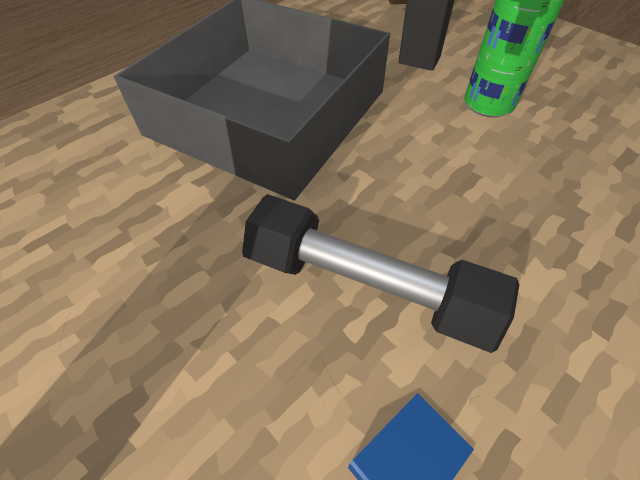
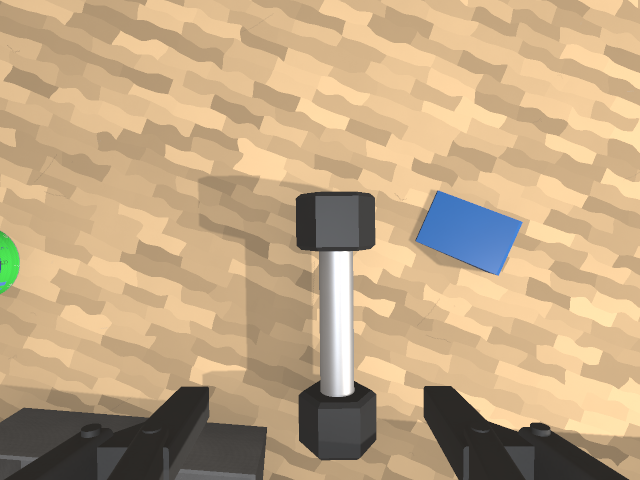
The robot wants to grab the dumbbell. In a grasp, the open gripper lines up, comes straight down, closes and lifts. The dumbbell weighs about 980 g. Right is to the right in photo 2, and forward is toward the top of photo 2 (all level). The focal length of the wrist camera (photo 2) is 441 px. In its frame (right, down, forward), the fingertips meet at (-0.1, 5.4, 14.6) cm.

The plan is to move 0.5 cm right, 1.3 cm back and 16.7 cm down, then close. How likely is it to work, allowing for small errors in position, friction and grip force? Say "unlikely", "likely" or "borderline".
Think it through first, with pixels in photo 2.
Open fingertips: (273, 325) and (373, 325)
Their height above the table: 2.1 cm
Way in: clear.
The fingers overlap it by 1.5 cm from their tips.
Width at the pads: 2.3 cm
Once gripped, the pads press on it head-on.
Weight: about 980 g
Center of mass: (336, 320), 0.4 cm horizontally from the middle of where it's gripped
The pads can hold that.
Answer: likely

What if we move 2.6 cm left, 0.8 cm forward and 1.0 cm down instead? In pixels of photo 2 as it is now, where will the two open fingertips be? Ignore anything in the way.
(140, 367) and (342, 367)

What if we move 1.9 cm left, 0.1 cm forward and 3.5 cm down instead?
(182, 365) and (356, 365)

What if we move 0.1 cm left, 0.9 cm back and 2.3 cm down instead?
(220, 402) and (405, 402)

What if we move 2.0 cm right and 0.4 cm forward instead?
(269, 391) and (484, 390)

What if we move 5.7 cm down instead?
(239, 352) and (393, 351)

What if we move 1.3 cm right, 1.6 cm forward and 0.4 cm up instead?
(246, 357) and (467, 357)

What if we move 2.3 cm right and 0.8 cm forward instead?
(280, 378) and (494, 378)
